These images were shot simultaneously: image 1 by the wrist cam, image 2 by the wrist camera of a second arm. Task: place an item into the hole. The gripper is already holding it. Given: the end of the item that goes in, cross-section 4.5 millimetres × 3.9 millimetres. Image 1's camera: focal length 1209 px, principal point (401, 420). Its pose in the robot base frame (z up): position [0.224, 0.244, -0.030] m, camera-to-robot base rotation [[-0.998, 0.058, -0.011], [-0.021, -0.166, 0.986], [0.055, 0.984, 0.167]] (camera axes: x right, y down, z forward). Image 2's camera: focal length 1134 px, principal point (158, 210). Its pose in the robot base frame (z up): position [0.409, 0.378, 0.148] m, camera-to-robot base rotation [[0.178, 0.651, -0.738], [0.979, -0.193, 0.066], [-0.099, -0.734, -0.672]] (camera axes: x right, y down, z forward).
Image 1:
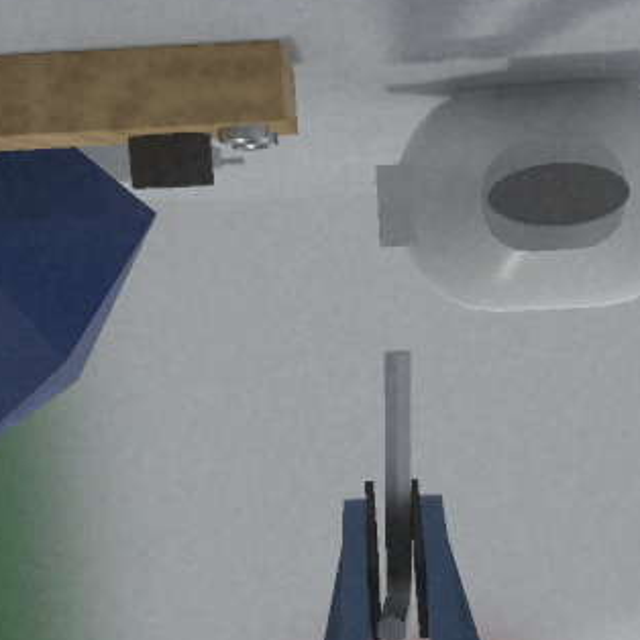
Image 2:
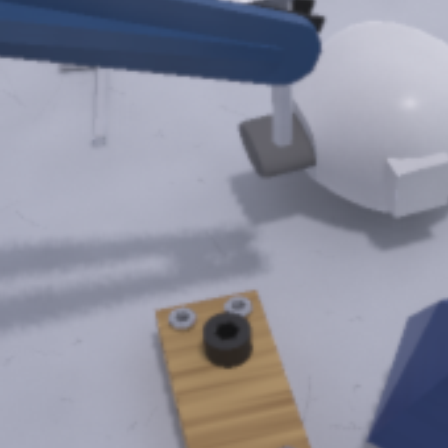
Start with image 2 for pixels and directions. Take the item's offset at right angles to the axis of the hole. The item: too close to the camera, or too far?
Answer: Too far
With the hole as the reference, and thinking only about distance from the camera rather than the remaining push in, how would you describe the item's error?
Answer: Further from the camera than the target
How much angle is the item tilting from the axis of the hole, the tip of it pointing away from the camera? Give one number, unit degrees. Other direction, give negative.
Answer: 3
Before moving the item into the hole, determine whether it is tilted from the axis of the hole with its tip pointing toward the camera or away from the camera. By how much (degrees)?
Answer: away, 3°
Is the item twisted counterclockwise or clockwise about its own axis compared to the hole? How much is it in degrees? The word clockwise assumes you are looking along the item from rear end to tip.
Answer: Can't tell exactly from this view: somewhere between 18° clockwise and 12° counterclockwise. A closer look or another angle would help.
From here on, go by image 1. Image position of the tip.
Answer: (397, 351)
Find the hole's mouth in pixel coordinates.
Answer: (173, 186)
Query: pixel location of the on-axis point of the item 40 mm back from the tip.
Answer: (399, 608)
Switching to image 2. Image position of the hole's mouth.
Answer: (226, 330)
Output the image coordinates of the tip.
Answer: (282, 140)
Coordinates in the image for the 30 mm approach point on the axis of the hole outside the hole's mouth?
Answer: (217, 228)
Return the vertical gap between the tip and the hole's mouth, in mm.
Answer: 25 mm
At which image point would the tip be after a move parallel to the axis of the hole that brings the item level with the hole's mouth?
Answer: (285, 225)
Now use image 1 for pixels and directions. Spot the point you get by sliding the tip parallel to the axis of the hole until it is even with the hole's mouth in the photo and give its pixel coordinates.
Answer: (388, 179)
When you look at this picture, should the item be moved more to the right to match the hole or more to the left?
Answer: left
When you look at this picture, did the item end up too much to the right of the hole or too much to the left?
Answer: right
